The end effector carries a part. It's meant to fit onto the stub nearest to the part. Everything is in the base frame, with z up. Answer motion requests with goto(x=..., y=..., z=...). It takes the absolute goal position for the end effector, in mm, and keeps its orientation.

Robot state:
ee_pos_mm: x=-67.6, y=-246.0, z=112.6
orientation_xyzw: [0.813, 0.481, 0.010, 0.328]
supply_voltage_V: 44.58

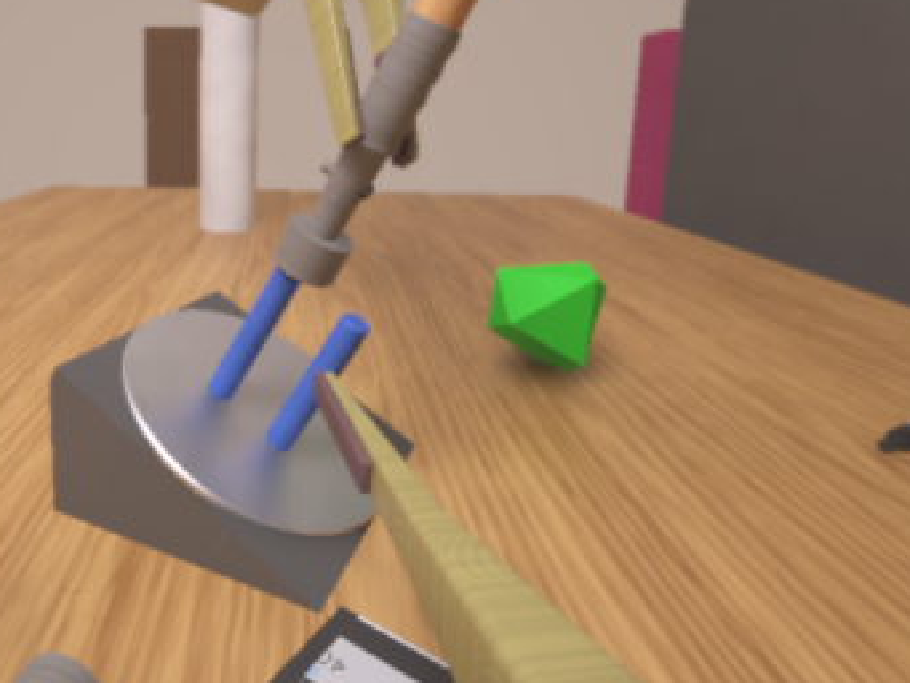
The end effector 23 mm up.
goto(x=-67.6, y=-246.0, z=135.6)
